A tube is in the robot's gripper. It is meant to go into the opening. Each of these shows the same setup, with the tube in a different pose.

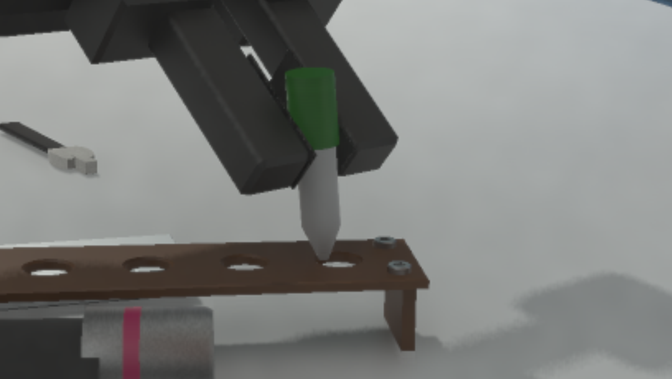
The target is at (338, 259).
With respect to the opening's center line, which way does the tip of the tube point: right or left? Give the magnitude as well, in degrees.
Right, 4°

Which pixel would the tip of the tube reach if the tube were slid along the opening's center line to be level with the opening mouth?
(323, 262)

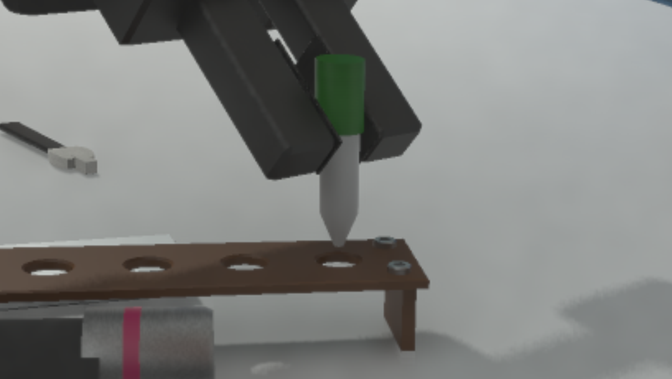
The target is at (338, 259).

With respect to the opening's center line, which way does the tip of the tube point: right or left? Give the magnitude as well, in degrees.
0°

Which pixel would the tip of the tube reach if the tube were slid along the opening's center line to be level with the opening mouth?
(338, 259)

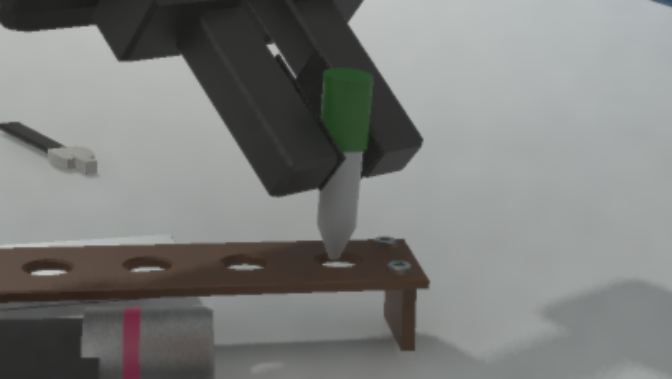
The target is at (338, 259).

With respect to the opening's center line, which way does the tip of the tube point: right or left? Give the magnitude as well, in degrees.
Left, 4°

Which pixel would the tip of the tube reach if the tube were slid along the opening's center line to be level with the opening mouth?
(333, 262)

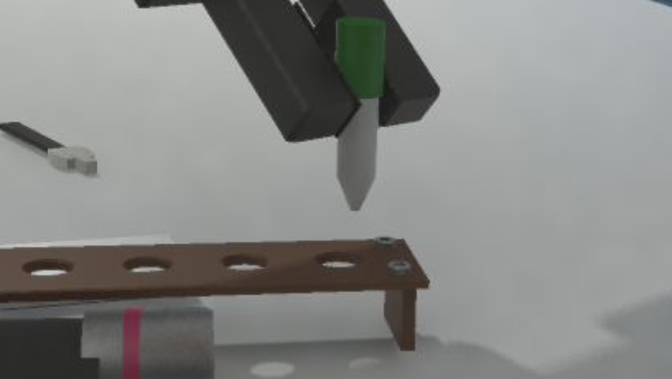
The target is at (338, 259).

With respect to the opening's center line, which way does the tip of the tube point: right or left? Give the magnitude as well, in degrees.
Left, 1°

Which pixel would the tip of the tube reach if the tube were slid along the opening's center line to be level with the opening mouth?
(354, 257)

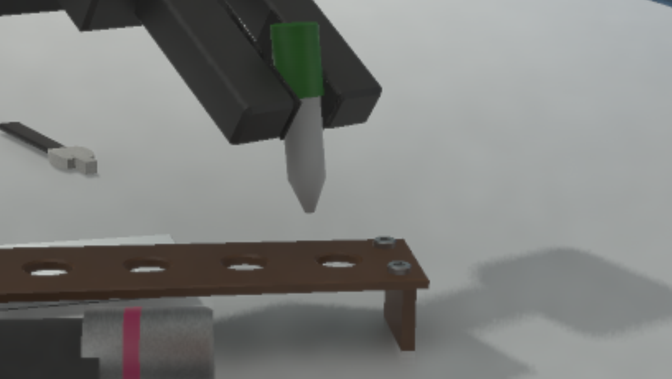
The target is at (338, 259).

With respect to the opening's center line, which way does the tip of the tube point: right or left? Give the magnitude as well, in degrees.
Right, 5°

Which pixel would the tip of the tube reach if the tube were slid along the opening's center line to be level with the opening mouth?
(309, 248)

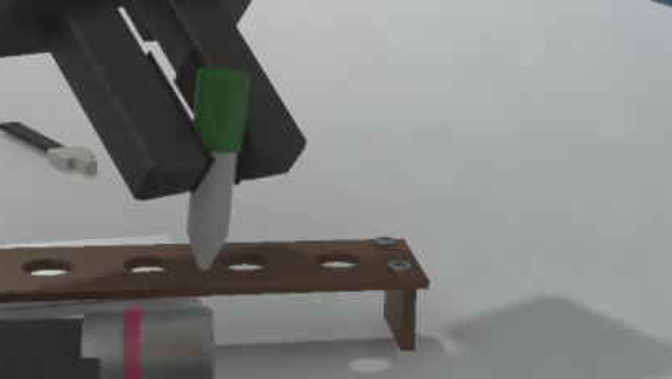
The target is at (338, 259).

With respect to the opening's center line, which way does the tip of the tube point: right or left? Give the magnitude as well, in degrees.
Left, 7°

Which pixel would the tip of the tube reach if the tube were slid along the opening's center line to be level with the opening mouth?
(203, 278)
